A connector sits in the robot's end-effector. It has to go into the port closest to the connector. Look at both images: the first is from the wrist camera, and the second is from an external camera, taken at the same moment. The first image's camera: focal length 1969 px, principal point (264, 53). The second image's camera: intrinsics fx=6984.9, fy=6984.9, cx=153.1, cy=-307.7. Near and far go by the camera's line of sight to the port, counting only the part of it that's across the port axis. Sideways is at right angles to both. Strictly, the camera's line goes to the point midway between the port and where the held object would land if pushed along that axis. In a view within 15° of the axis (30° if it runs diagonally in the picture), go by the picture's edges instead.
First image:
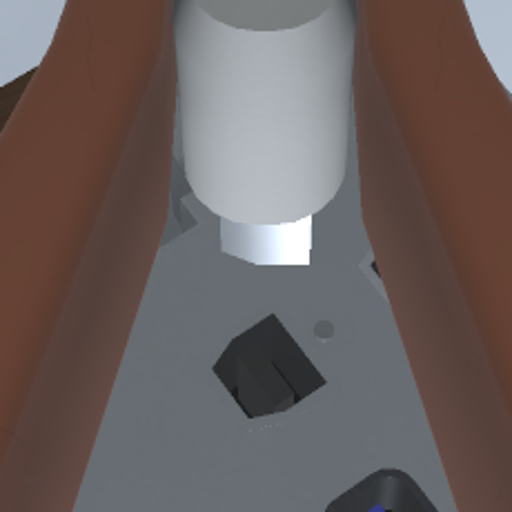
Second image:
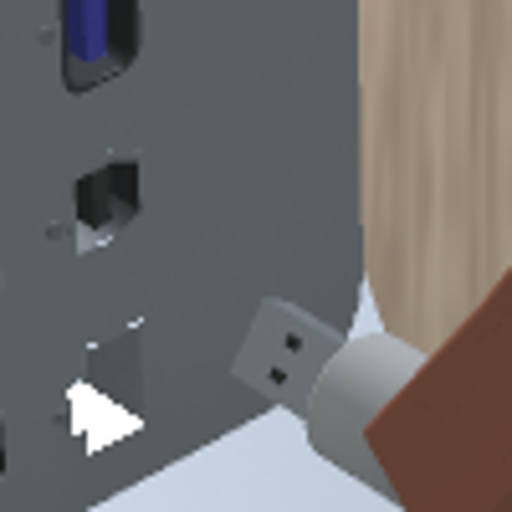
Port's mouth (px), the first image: (265, 370)
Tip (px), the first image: (265, 222)
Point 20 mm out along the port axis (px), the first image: (265, 280)
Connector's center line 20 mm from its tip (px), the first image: (265, 103)
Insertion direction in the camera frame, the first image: [0.00, 0.52, 0.85]
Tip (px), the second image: (269, 339)
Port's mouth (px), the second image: (107, 201)
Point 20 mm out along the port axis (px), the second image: (243, 288)
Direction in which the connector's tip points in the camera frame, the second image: [-0.66, -0.36, 0.66]
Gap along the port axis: 25.5 mm
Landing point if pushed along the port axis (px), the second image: (95, 228)
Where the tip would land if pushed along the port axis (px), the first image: (265, 342)

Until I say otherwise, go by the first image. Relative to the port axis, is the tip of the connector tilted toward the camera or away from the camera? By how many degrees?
0 deg

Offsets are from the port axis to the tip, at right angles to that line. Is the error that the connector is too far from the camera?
Yes

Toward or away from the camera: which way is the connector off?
Away from the camera

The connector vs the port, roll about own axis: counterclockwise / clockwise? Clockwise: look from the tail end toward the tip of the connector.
Clockwise

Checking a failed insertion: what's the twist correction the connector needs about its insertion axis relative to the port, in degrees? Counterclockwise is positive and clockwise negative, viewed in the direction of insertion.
35°

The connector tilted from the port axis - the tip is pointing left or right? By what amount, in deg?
0 deg
